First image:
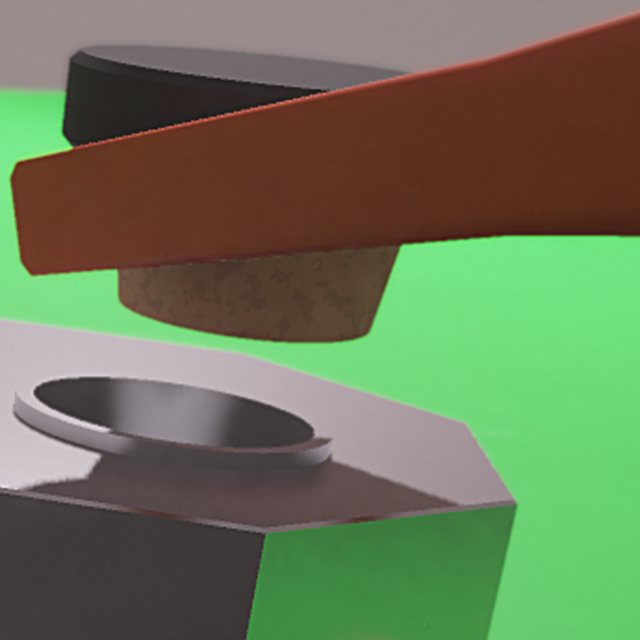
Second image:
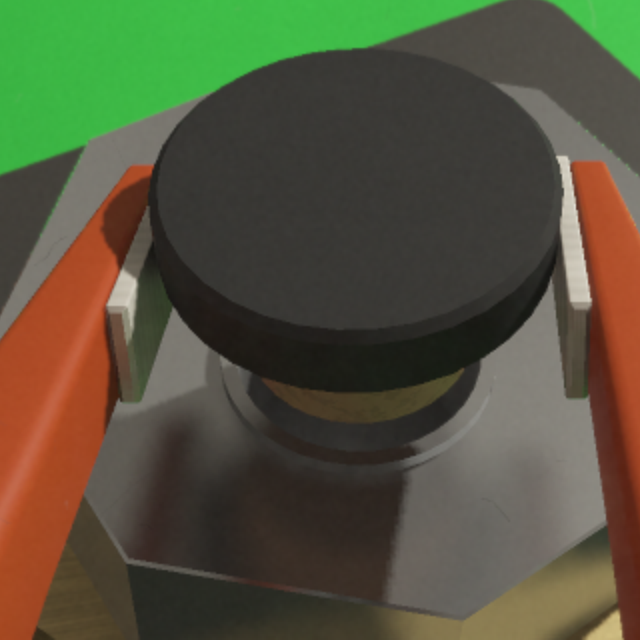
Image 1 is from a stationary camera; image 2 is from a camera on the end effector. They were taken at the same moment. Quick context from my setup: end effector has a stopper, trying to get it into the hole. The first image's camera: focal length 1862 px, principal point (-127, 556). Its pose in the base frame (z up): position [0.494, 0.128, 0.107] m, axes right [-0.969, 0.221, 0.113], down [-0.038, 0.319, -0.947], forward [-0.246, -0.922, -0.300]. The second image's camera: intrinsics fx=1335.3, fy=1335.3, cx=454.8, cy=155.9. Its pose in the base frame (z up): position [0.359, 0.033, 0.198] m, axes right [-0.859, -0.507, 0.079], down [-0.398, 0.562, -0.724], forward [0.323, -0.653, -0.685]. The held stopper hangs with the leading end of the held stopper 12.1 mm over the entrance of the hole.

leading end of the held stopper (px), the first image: (243, 313)
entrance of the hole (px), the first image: (172, 410)
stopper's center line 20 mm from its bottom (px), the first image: (273, 118)
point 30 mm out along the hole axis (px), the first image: (219, 130)
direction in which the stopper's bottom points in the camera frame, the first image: [-0.09, 0.94, 0.34]
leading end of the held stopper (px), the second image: (361, 327)
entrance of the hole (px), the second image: (359, 347)
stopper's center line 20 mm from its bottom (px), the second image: (358, 207)
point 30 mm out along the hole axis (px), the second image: (368, 175)
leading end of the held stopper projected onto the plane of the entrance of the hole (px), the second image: (358, 390)
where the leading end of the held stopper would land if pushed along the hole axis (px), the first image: (223, 425)
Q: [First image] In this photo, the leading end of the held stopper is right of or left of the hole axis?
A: right
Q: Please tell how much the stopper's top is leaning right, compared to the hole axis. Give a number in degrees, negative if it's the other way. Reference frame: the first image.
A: -1
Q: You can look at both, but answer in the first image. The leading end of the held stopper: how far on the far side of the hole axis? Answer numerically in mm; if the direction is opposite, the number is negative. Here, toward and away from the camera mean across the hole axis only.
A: -4
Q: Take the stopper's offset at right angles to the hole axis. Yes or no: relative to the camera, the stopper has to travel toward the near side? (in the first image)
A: No
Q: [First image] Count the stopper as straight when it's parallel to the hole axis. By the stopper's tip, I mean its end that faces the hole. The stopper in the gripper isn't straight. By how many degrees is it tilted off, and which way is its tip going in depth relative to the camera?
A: 3°, tip away from the camera
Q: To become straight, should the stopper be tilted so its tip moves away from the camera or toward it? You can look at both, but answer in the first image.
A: It should be tilted so its tip moves toward the camera.
